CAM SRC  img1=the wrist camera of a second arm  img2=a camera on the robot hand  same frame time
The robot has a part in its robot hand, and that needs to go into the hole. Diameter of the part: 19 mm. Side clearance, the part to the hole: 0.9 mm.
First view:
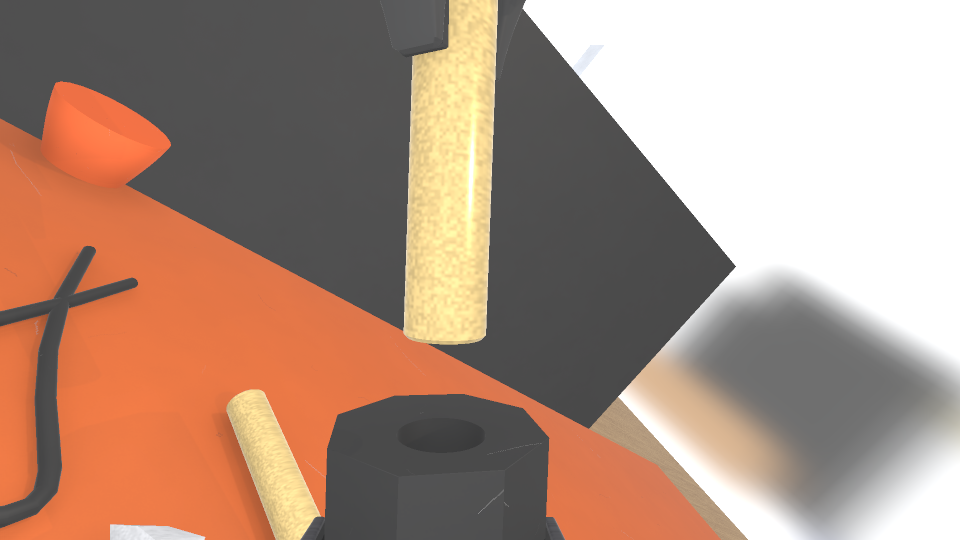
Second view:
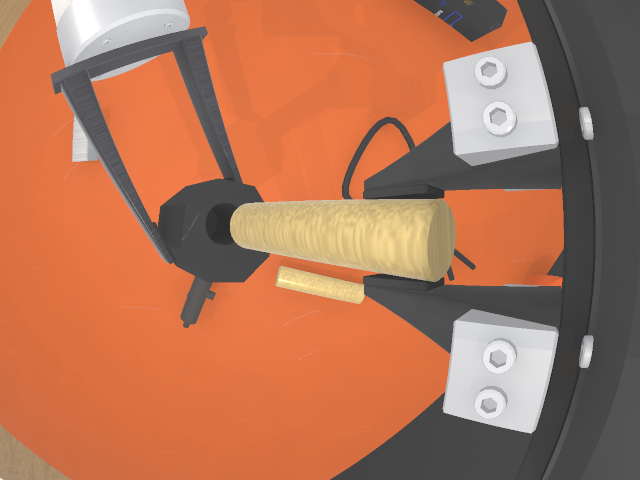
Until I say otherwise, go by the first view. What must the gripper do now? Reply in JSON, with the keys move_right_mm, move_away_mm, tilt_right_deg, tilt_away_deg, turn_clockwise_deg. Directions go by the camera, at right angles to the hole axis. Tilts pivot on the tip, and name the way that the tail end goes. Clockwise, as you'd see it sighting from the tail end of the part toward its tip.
{"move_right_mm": 0.0, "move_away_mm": 0.0, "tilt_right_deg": 0, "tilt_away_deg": 0, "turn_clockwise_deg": 0}
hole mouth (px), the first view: (441, 433)
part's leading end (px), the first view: (444, 337)
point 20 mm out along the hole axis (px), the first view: (444, 348)
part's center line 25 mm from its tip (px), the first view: (448, 229)
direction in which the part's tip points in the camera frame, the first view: [-0.04, 1.00, 0.02]
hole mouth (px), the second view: (225, 224)
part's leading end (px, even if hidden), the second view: (248, 225)
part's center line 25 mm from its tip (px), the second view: (285, 228)
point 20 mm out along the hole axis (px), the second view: (245, 225)
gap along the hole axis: 22.6 mm
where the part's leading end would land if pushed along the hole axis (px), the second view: (225, 224)
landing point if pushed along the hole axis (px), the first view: (441, 433)
